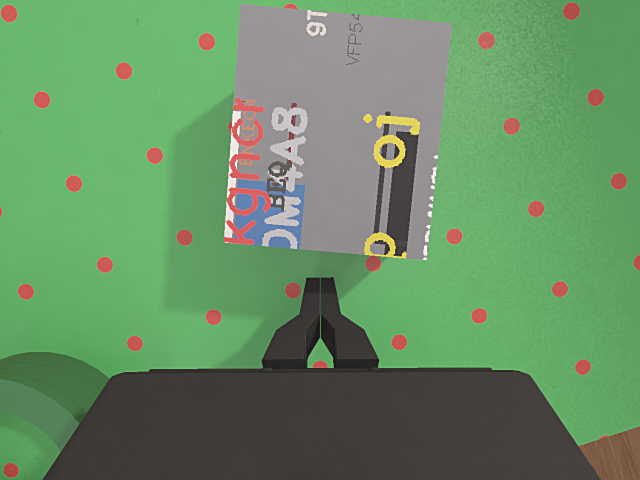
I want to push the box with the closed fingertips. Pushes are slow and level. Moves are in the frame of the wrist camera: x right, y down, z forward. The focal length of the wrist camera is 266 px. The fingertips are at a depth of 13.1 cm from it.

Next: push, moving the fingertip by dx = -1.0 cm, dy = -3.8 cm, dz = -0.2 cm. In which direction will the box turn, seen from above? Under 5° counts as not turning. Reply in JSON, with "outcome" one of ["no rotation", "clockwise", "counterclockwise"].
{"outcome": "clockwise"}
